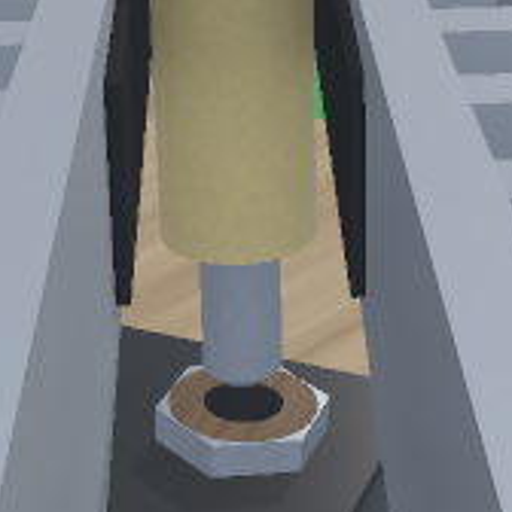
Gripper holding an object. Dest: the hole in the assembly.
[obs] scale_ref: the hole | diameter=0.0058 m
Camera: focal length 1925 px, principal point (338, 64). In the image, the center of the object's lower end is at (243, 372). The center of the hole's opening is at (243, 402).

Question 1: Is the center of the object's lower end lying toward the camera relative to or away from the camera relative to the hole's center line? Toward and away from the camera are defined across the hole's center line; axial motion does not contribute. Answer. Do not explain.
toward
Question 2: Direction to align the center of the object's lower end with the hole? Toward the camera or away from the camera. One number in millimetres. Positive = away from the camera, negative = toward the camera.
3
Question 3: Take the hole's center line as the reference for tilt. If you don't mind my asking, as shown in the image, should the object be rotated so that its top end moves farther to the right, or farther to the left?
Its top end should move 4° farther to the right.
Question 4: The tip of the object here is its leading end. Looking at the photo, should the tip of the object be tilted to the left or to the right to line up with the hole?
To the left.
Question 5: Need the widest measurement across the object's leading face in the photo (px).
55
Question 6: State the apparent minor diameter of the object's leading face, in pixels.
27
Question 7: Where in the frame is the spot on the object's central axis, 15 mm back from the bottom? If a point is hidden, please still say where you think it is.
(237, 175)
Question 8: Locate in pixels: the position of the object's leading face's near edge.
(242, 387)
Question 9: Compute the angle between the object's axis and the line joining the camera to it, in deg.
60
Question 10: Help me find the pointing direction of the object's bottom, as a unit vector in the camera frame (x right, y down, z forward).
[0.01, 0.94, 0.35]
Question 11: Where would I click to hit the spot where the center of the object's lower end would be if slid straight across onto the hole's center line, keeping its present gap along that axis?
(245, 352)
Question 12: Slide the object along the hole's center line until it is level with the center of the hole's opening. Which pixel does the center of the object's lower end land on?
(240, 422)
